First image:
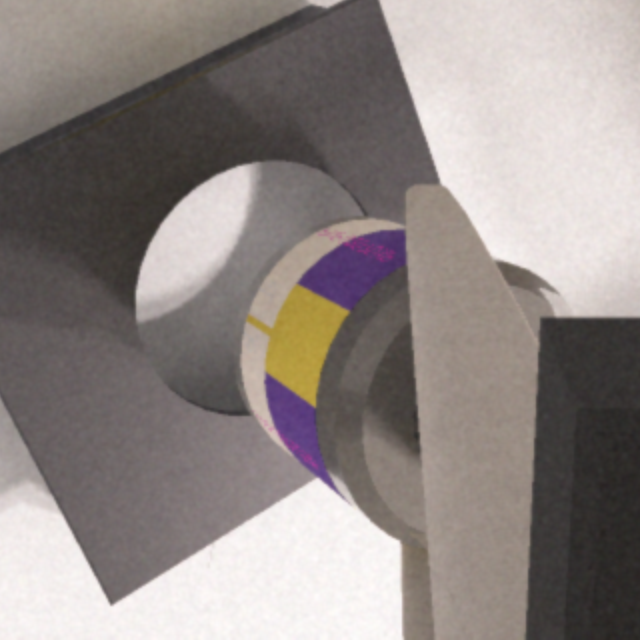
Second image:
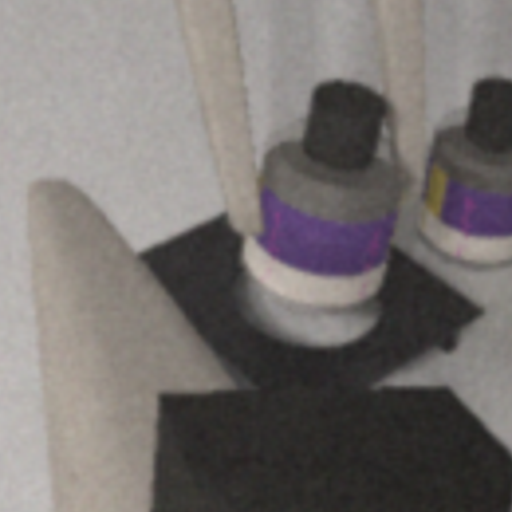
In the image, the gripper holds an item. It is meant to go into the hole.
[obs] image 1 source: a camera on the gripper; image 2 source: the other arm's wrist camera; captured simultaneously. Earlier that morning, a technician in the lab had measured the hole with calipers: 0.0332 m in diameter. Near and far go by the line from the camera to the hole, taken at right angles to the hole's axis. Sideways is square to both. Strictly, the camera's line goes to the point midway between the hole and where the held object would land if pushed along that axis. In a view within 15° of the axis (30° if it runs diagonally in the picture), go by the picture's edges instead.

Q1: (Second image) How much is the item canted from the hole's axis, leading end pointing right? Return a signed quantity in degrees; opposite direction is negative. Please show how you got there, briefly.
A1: Leading end at [309, 277]
30 mm back along its center line: [337, 157]
If it were straight, that would be at [325, 160]
The difference has a component of 11.4 px right
At about 5.08 px/mm, that's 11.4 / 5.08 = 2.2 mm
Its rear end leans asin(2.2 / 30) = 4° that way, so its leading end points left
Answer: -4

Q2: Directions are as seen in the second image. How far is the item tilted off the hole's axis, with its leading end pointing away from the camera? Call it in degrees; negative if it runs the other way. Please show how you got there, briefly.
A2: Leading end at [309, 277]
30 mm back along its center line: [337, 157]
If it were straight, that would be at [325, 160]
The difference has a component of 4.9 px away from the camera
At about 2.91 px/mm, that's 4.9 / 2.91 = 1.7 mm
Its rear end leans asin(1.7 / 30) = 3° that way, so its leading end points toward the camera
Answer: -3

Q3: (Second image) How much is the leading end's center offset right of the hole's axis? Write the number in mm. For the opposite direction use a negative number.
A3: -0.1

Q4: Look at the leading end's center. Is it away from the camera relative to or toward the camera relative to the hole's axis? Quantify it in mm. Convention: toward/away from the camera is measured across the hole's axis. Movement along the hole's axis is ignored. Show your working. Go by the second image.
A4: The second image: leading end at [309, 277], hole at [307, 293]
The first image: leading end at [342, 334], hole at [264, 290]
Let g be the gap along the axis, d the offset away from the second image's camera, and s the offset to the right in the second image
s ≈ -0.1 mm
In the second image it looks 3.4 mm out along the axis: 0.76 g + 0.65 d = 3.4
In the first image it looks 10.7 mm out along the axis: 0.49 g - 0.85 d - 0.22 s = 10.7
Solving: g = 10.2 mm, d = -6.7 mm
Answer: 6.7 mm toward
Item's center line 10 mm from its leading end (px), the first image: [380, 355]
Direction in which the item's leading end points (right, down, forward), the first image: [-0.42, -0.11, 0.90]
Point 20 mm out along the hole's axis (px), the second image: [318, 221]
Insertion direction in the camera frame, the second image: [0.07, 0.78, 0.62]
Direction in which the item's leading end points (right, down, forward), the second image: [-0.02, 0.80, 0.60]
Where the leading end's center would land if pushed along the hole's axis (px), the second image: [304, 314]
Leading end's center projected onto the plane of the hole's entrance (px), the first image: [307, 308]
